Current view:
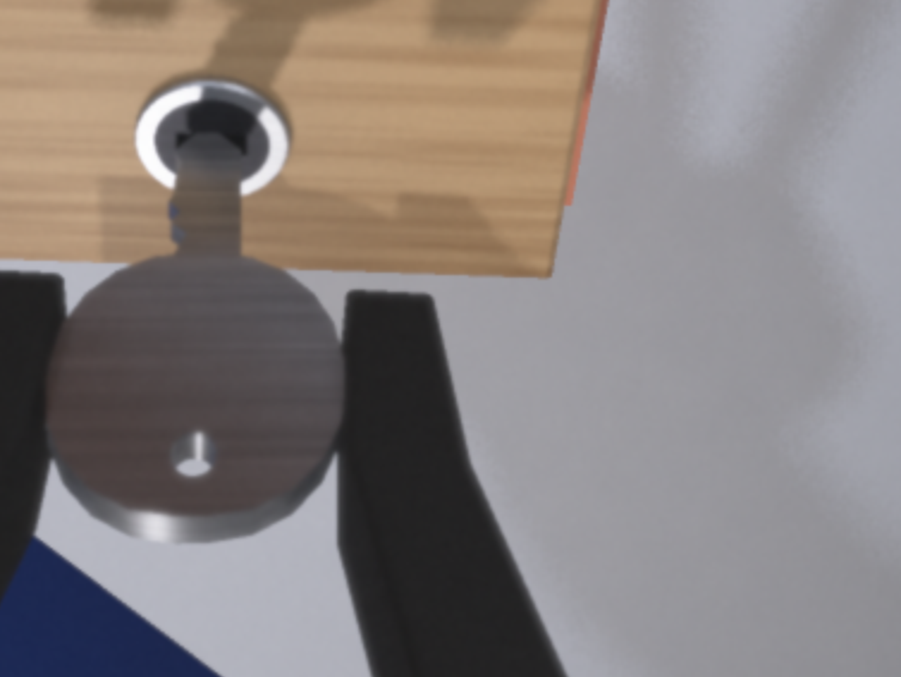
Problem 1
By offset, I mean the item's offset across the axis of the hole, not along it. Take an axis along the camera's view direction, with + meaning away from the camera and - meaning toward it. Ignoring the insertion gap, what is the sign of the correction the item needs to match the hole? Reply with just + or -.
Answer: +

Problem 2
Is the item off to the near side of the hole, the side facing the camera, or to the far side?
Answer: near

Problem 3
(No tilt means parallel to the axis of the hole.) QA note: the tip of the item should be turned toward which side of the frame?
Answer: Right

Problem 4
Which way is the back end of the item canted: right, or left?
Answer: It's canted right.
